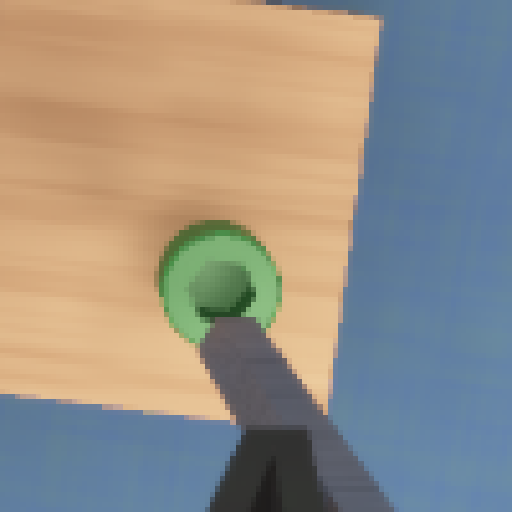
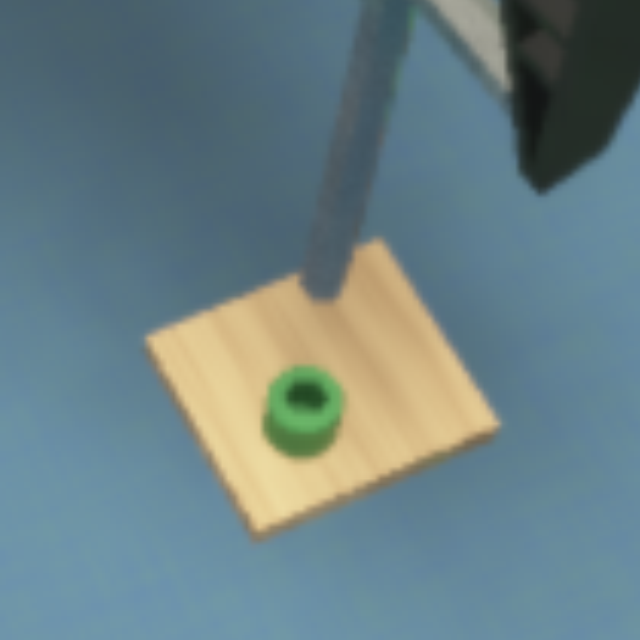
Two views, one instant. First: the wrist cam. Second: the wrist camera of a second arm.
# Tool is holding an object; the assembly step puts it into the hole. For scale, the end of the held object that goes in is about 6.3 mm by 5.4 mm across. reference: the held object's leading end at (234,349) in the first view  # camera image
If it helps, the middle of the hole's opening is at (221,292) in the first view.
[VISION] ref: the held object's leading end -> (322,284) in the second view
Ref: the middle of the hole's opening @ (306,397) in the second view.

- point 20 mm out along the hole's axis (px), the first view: (239,329)
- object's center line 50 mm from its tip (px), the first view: (327,495)
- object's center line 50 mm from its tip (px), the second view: (378,55)
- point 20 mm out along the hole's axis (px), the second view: (321,323)
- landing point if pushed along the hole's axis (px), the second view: (300,392)
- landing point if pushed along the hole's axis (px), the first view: (209,293)
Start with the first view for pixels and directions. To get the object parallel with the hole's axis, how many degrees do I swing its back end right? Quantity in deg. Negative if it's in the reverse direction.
-2
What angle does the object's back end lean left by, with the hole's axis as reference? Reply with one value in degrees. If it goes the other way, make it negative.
-2
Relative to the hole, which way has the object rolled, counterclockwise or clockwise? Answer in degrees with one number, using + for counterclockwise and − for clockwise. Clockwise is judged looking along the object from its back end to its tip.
7
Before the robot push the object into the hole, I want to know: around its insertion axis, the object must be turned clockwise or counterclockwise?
Clockwise
